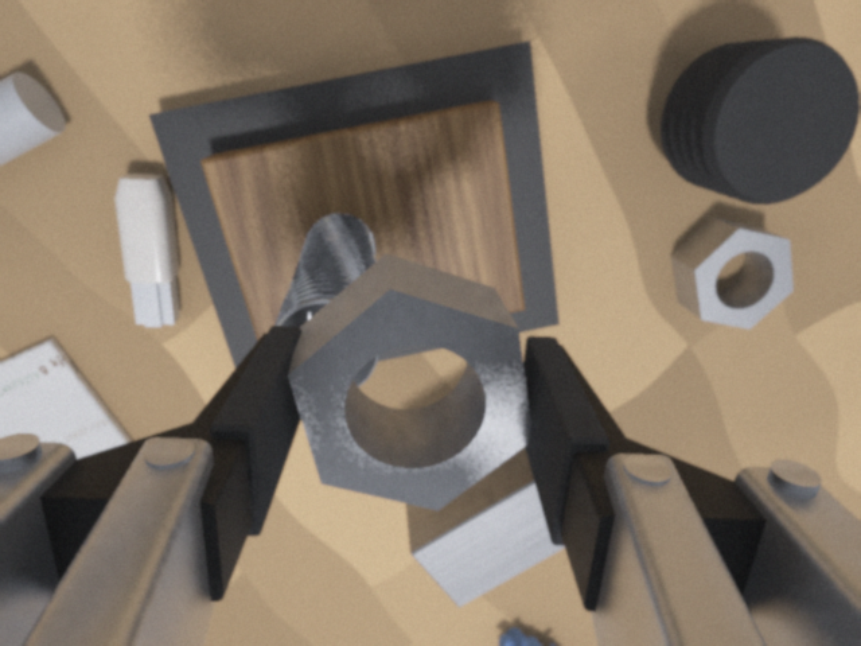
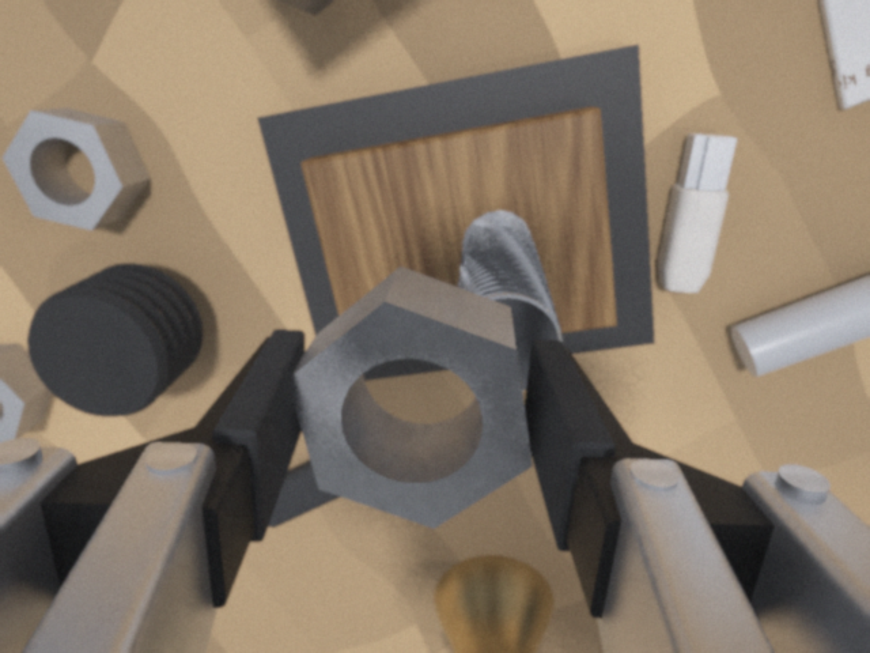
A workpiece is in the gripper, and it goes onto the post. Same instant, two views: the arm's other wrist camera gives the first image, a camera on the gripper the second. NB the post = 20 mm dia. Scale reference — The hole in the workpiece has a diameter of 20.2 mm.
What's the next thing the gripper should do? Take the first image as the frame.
Shift the workpiece 14.3 mm left and 2.3 mm to the far side. Then guide it straight on.
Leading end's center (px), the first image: (408, 356)
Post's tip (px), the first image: (325, 351)
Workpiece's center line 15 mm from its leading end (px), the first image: (415, 402)
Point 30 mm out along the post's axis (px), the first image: (311, 446)
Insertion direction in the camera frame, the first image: [-0.10, -0.37, 0.92]
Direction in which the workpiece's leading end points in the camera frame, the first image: [-0.10, -0.38, 0.92]
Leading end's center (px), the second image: (422, 371)
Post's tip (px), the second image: (507, 346)
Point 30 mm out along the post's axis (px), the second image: (515, 440)
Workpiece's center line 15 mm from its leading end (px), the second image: (412, 416)
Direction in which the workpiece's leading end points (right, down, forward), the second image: [0.07, -0.36, 0.93]
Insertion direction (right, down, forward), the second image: [0.07, -0.37, 0.93]
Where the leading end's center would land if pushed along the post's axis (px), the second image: (426, 353)
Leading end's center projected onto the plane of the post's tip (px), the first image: (405, 339)
